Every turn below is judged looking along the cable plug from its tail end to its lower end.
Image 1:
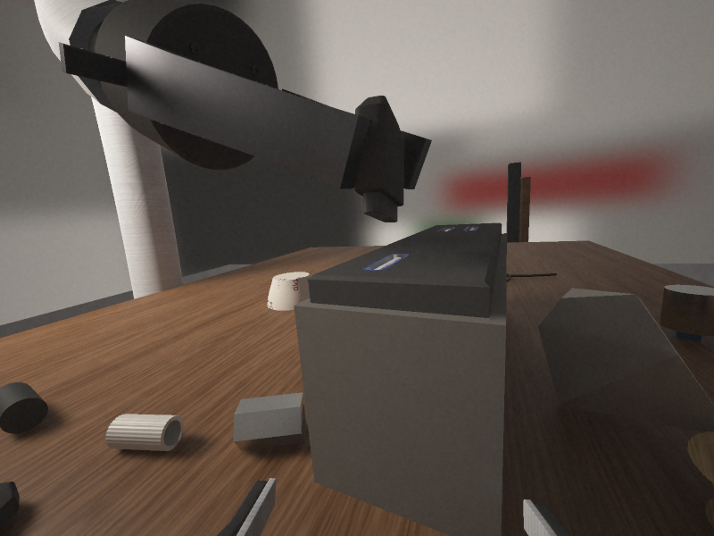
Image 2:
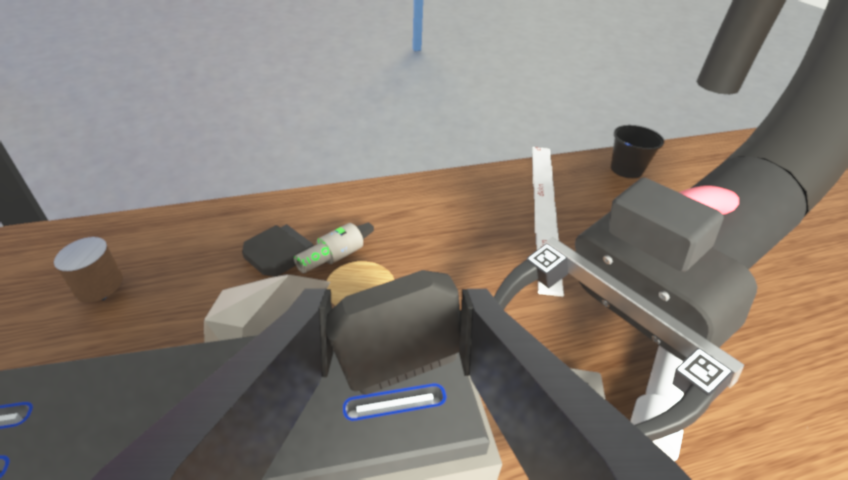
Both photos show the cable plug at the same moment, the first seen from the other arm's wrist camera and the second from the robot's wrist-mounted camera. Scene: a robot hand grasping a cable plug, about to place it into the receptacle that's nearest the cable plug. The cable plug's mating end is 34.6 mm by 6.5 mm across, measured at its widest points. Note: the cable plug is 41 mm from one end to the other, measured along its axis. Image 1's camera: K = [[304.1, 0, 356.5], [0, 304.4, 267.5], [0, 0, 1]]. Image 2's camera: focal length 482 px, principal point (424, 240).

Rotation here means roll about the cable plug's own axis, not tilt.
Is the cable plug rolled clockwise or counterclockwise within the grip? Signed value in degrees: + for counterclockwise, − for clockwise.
18
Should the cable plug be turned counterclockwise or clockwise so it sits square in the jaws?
clockwise
